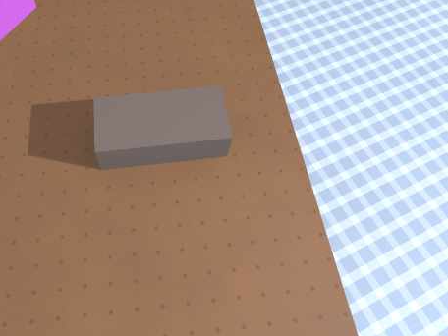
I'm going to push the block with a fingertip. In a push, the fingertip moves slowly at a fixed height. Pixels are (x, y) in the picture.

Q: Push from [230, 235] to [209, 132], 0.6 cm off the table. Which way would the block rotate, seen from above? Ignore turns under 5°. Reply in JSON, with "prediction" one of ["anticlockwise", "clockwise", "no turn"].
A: {"prediction": "anticlockwise"}

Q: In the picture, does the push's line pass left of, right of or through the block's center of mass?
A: Right of it

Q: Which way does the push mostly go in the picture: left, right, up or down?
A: up
